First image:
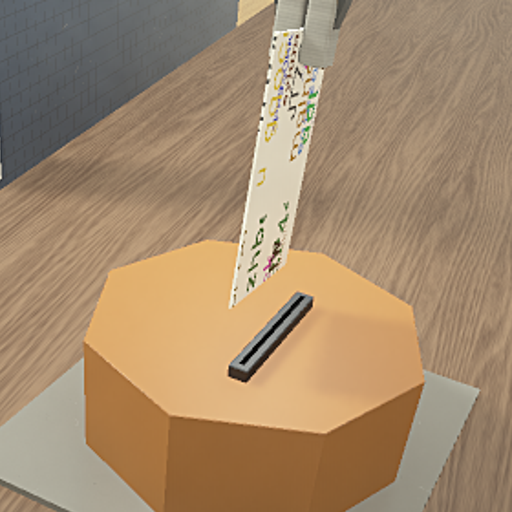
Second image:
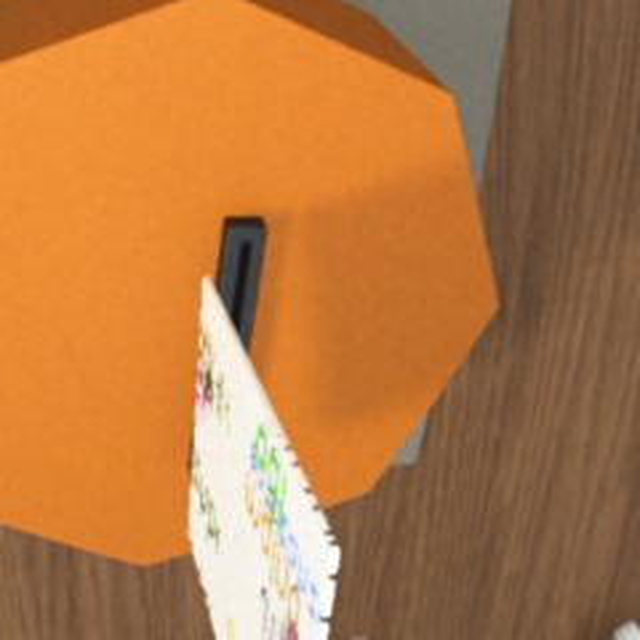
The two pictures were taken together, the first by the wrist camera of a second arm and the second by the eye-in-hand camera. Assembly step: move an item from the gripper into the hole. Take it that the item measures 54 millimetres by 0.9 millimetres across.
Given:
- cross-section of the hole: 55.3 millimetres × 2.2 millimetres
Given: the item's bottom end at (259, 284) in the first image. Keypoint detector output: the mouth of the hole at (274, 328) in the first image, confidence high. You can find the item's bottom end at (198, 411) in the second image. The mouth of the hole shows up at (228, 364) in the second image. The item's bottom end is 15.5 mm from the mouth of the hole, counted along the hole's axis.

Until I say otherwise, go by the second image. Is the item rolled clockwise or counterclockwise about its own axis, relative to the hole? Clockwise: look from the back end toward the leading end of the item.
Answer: counterclockwise
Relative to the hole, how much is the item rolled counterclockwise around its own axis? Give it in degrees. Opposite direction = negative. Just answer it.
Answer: 2.6
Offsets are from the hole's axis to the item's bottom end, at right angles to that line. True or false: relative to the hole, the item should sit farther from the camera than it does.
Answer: True
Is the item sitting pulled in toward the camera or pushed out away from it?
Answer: Pulled in toward the camera, 3.0 mm.
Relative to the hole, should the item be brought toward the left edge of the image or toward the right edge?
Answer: It should be brought toward the right edge.
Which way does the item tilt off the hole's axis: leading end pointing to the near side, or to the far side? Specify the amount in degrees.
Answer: far side, 8.6°
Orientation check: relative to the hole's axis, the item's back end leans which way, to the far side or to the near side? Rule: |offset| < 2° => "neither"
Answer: near side
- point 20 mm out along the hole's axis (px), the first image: (281, 281)
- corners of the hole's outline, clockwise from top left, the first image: (300, 295), (305, 297), (244, 365), (238, 363)
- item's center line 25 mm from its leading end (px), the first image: (271, 218)
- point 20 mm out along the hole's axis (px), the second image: (248, 425)
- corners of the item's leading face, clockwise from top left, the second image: (203, 283), (208, 283), (193, 525), (188, 526)
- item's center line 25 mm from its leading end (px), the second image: (222, 480)
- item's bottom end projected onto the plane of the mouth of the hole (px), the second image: (186, 364)
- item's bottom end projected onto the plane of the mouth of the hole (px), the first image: (254, 320)
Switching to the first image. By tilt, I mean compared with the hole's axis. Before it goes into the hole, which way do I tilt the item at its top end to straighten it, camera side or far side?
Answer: Camera side
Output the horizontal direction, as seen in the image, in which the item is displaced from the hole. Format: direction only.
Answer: left
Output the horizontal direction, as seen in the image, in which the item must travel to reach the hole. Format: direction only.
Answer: right
